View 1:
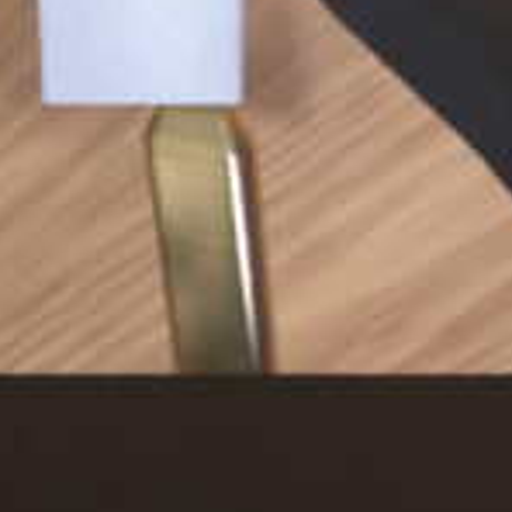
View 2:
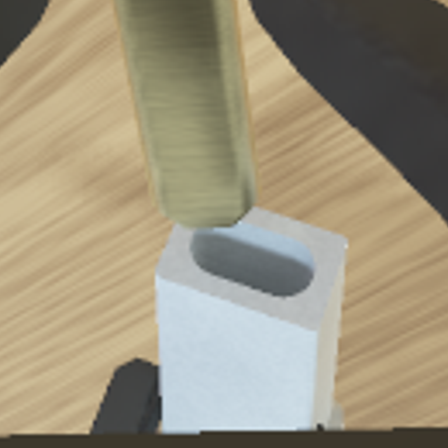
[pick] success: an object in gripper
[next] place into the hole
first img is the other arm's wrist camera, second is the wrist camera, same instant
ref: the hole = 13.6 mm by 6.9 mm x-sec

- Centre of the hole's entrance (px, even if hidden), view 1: [143, 64]
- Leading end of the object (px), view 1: [194, 102]
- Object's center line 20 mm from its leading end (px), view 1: [214, 265]
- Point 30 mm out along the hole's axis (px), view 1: [146, 308]
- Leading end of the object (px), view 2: [210, 216]
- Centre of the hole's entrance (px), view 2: [252, 256]
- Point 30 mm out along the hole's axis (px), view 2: [256, 79]
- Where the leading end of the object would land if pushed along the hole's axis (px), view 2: [210, 240]
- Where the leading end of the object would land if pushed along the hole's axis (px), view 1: [195, 63]

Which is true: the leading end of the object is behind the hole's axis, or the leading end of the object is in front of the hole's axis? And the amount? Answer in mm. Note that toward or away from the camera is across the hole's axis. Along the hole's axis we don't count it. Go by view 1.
0.1 mm behind

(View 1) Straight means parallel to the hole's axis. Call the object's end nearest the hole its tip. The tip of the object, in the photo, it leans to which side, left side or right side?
left

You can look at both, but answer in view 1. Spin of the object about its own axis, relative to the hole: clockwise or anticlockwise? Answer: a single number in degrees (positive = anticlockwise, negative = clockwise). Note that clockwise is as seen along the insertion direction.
+22

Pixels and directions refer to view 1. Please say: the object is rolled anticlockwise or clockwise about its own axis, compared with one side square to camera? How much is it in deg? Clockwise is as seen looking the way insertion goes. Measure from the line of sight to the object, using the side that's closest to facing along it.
26 degrees anticlockwise
